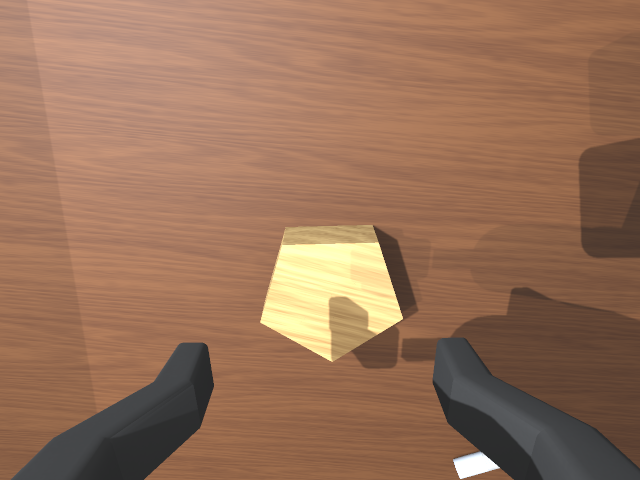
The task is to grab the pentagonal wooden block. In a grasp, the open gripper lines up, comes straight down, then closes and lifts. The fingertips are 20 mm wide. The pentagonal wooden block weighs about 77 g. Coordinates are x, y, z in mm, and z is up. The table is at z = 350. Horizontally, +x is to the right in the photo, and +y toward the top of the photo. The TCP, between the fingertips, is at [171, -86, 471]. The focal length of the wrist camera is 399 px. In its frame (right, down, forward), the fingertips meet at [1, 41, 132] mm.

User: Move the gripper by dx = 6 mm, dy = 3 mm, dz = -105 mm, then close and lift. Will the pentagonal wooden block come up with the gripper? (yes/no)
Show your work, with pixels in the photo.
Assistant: Open fingertips: [266, 236] and [396, 233]
Their height above the table: 17 mm
Way in: clear.
The fingers overlap it by 10 mm from their tips.
Width at the pads: 56 mm
Once gripped, the pads press on it about 20° from head-on.
Weight: about 77 g
Center of mass: [330, 289], 34 mm horizontally from the middle of where it's gripped
The pads can hold that.
Answer: yes

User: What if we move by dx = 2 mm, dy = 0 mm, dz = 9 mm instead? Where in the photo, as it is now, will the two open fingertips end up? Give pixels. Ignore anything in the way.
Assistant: [211, 386] and [449, 382]

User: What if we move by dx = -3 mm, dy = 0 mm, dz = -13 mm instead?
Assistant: [211, 342] and [416, 338]
